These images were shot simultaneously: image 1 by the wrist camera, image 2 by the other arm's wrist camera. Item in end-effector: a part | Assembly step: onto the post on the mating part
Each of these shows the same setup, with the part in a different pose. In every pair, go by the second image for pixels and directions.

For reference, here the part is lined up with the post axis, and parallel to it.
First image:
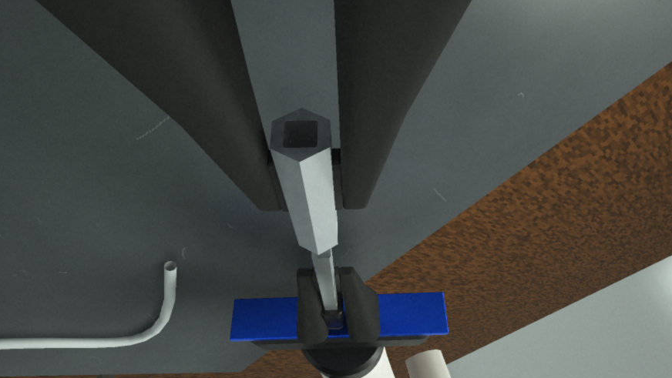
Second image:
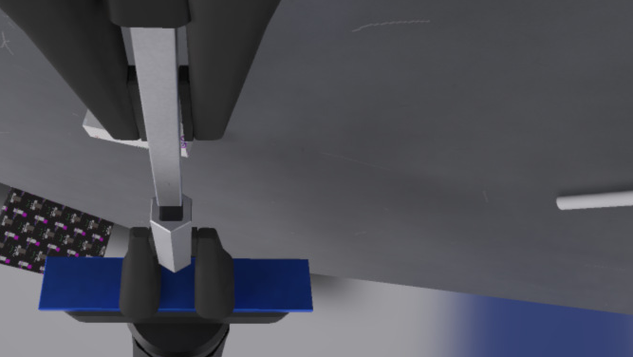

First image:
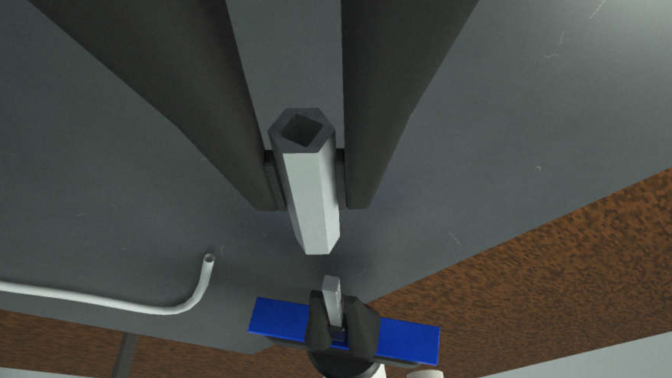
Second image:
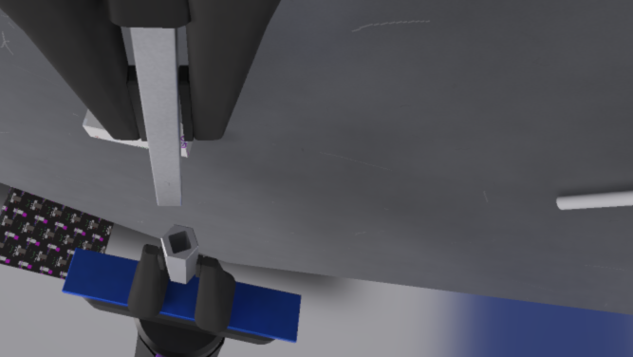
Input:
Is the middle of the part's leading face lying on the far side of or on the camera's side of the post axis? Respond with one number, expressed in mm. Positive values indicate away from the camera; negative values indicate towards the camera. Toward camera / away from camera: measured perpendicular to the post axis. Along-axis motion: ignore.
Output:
0.3

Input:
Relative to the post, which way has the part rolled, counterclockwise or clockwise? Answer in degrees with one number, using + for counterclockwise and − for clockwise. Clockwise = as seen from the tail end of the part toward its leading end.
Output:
-19
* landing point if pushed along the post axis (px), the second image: [177, 193]
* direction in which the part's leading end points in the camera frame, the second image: [0.04, -0.44, -0.90]
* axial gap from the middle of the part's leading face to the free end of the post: 46.2 mm

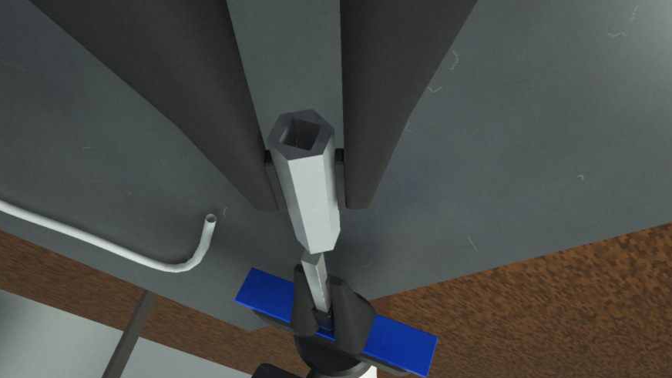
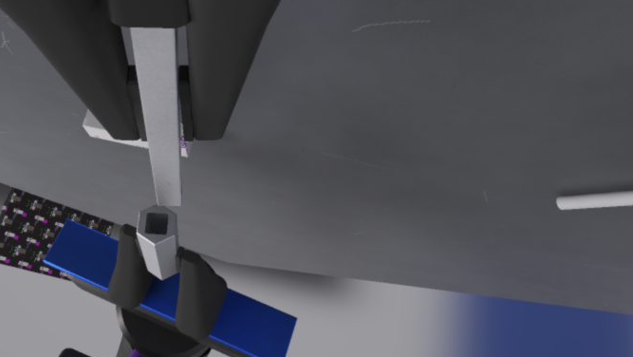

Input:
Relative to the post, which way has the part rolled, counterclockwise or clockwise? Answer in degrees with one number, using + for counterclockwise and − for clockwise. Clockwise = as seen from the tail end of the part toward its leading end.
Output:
3
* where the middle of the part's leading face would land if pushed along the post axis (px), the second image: [151, 196]
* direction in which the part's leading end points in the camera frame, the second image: [0.04, -0.48, -0.88]
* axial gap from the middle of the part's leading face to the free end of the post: 23.0 mm
